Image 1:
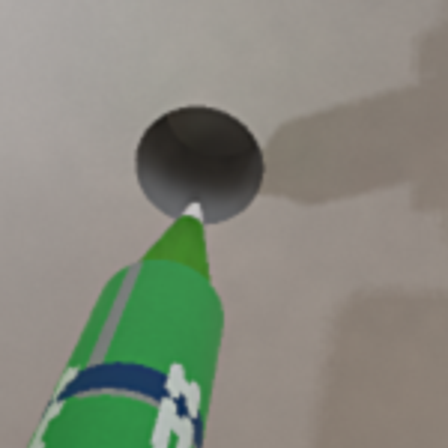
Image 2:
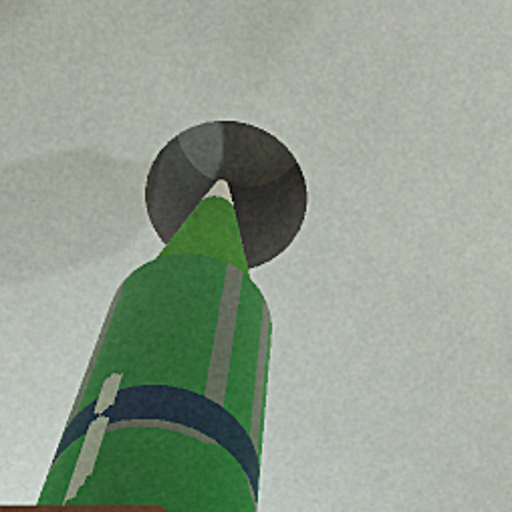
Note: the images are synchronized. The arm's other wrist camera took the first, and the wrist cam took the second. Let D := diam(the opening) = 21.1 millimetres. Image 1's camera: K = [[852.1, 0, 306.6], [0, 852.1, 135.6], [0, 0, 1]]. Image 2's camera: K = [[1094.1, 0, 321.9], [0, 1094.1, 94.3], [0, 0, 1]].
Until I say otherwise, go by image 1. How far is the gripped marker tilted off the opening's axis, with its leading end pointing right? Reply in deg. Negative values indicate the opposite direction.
1
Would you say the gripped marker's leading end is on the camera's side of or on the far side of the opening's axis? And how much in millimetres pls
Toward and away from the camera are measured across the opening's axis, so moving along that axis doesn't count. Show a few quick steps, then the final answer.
Image 1: leading end at (195, 206), opening at (199, 167)
Image 2: leading end at (221, 185), opening at (226, 197)
Let g be the gap along the axis, d the offset away from image 1's camera, and s the offset to the right in image 1
s ≈ 1.2 mm
In image 1 it looks 6.2 mm out along the axis: 0.4 g + 0.92 d - 0.01 s = 6.2
In image 2 it looks -1.3 mm out along the axis: 0.38 g - 0.92 d - 0.08 s = -1.3
Solving: g = 6.4 mm, d = 4.0 mm
Answer: Far side, 4.0 mm
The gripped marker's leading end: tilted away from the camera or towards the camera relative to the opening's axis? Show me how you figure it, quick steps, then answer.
If it were straight, the gripped marker would be seen about 26° from end-on
It's seen about 24° from end-on
Its tail end leans 26 - 24 = 2° towards the camera, so its leading end points away from the camera
Answer: Away
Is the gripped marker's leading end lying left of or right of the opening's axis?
Right
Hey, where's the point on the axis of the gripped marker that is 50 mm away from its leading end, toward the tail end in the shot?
(134, 397)
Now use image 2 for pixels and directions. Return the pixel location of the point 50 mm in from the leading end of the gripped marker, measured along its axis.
(167, 429)
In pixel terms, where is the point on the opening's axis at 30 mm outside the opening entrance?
(202, 304)
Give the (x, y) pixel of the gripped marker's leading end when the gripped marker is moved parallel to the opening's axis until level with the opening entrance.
(226, 167)
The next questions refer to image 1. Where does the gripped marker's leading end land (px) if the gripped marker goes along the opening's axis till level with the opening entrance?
(200, 190)
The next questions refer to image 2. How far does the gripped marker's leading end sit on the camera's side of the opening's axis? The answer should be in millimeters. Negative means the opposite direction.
4.1
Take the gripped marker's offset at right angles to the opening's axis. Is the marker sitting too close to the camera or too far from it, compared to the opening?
Too close
